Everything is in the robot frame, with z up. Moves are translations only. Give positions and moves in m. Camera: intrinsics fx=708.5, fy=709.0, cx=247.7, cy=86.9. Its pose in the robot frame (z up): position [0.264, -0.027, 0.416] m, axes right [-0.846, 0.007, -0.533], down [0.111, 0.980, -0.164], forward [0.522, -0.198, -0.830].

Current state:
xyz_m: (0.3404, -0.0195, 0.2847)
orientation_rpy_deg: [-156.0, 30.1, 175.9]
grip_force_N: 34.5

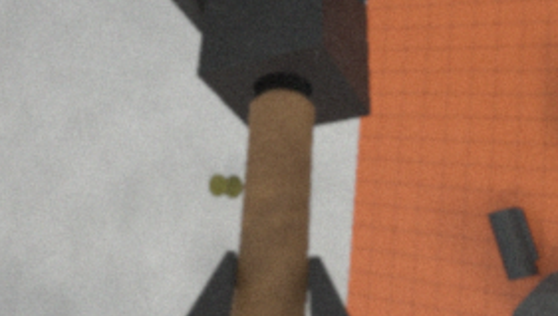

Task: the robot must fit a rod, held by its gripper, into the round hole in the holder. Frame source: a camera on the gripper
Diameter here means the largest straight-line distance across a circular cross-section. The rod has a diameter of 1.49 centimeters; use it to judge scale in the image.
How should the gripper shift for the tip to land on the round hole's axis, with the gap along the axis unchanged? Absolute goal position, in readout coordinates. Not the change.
(0.3445, -0.0164, 0.2783)
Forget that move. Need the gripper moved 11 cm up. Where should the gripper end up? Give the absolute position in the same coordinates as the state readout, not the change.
(0.3404, -0.0195, 0.3947)
